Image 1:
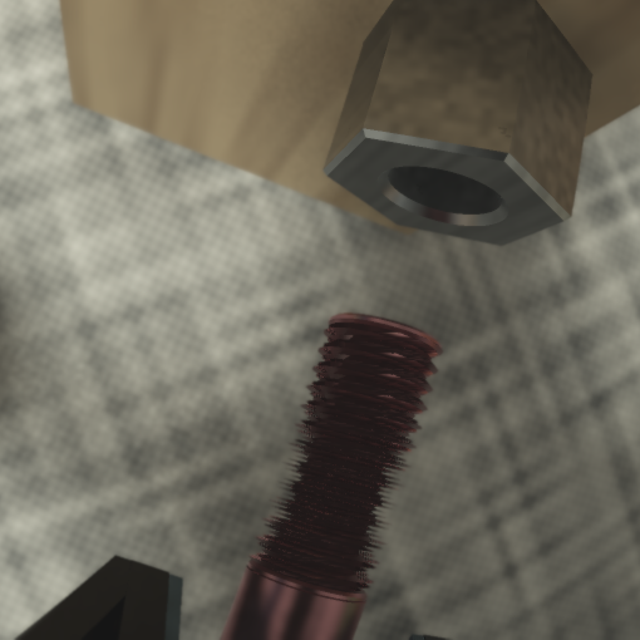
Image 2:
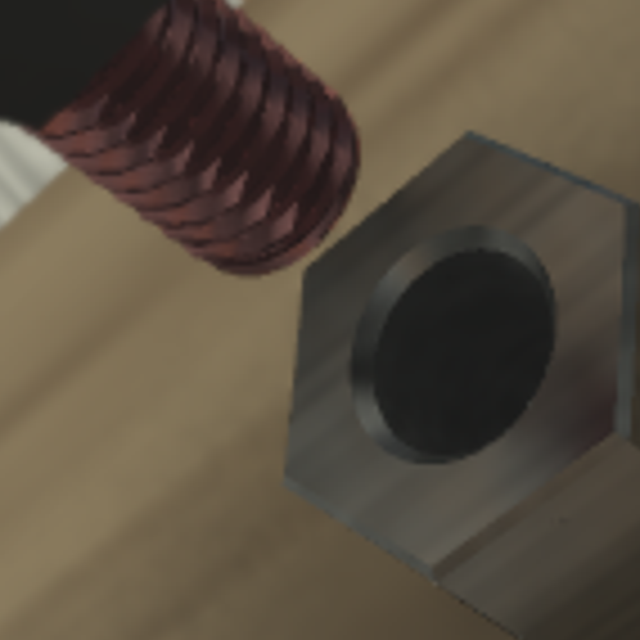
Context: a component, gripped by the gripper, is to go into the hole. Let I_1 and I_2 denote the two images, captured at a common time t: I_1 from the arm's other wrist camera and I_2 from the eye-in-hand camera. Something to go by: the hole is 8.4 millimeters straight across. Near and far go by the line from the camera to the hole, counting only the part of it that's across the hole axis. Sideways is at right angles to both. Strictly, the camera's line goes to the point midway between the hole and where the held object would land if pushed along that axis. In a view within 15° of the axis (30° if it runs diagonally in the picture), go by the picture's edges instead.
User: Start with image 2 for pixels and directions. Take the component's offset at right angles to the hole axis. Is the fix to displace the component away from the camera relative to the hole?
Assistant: No
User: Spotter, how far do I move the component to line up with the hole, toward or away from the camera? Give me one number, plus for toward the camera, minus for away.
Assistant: +1.2 mm
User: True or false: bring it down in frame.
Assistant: True
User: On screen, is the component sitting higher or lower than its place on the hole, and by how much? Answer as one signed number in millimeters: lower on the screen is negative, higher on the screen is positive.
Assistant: +1.1 mm
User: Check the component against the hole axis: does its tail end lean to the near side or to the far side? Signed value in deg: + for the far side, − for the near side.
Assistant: -1
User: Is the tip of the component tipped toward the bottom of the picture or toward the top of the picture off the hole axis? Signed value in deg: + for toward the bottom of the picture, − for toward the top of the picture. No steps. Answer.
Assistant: 3
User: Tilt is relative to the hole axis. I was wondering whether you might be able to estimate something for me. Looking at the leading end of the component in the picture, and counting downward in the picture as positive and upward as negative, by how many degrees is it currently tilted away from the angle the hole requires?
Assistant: +3°
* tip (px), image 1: [385, 332]
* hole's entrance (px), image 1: [442, 198]
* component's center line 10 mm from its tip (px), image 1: [341, 480]
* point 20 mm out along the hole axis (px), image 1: [359, 478]
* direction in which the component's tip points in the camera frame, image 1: [0.32, -0.86, 0.39]
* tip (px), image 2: [275, 181]
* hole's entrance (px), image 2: [450, 343]
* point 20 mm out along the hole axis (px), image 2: [92, 95]
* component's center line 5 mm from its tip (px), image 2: [188, 112]
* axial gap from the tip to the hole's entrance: 1.04 cm
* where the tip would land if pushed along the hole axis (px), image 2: [446, 306]
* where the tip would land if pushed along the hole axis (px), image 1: [426, 188]
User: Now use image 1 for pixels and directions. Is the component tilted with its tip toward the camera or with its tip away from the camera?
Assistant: It's tilted 3° with its tip away from the camera.
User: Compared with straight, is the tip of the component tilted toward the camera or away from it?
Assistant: The tip is tilted 3° away from the camera.
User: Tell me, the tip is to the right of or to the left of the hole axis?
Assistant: left
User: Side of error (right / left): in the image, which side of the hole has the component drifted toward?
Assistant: Left
